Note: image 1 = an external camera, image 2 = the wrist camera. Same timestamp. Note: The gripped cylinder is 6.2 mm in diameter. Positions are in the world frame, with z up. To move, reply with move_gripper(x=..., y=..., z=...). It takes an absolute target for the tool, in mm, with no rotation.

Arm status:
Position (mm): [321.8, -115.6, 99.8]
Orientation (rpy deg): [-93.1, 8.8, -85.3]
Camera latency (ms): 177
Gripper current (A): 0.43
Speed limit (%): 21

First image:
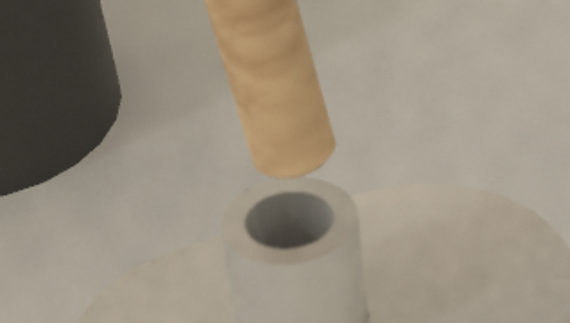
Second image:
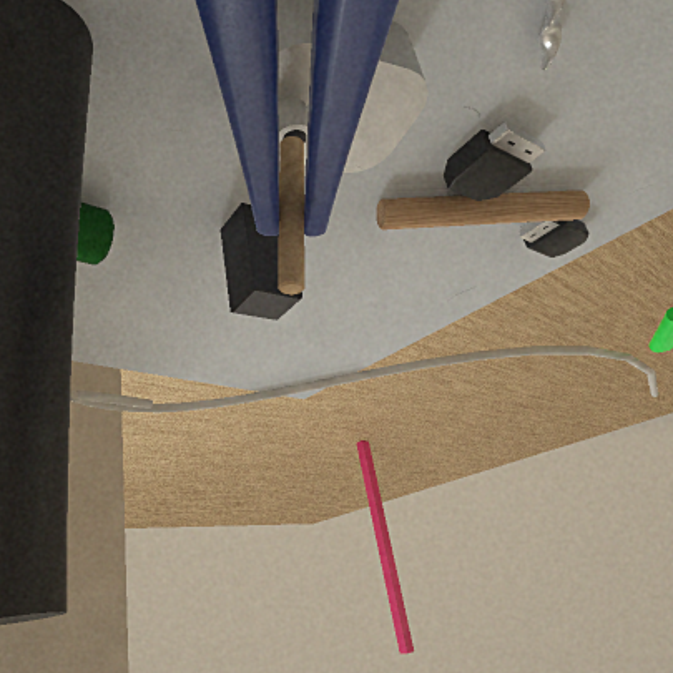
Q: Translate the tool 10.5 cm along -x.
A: move_gripper(x=216.8, y=-115.6, z=99.8)

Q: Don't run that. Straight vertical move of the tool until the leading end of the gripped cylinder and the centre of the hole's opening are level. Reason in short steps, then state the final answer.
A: Now at [321.8, -115.6, 99.8]
Move by [0.0, 0.0, -3.6]
x: 321.8 + 0.0 = 321.8
y: -115.6 + 0.0 = -115.6
z: 99.8 - 3.6 = 96.2
So: move_gripper(x=321.8, y=-115.6, z=96.2)
